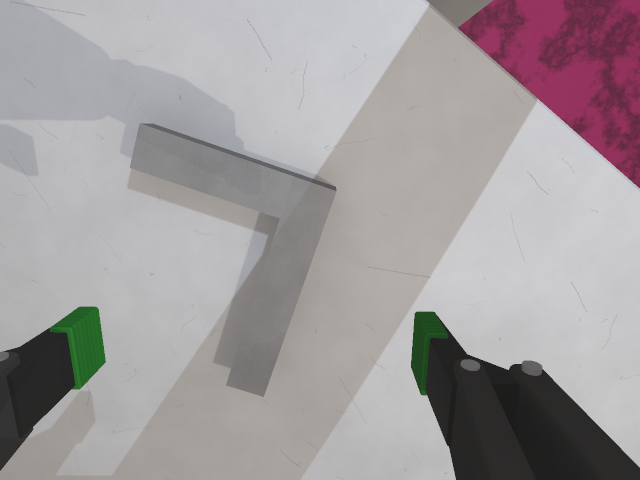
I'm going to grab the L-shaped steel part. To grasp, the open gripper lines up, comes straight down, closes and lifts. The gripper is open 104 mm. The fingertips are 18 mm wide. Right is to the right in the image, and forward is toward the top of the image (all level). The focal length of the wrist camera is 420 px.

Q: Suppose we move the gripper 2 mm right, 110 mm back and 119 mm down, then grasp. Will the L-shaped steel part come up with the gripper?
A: No.
